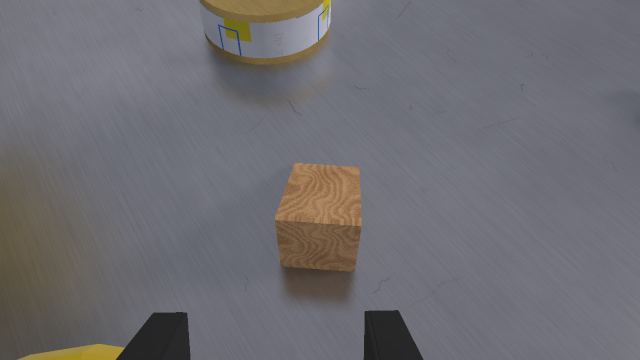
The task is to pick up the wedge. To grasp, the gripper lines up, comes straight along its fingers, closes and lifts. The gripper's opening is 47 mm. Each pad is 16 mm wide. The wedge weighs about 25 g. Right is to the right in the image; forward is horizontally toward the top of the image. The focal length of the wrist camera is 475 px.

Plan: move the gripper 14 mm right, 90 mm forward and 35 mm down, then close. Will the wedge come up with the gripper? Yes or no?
No

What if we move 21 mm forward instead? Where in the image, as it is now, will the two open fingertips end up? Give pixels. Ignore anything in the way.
(201, 267) and (360, 266)

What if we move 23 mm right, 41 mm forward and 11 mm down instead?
(282, 229) and (421, 228)

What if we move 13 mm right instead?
(236, 339) and (410, 337)
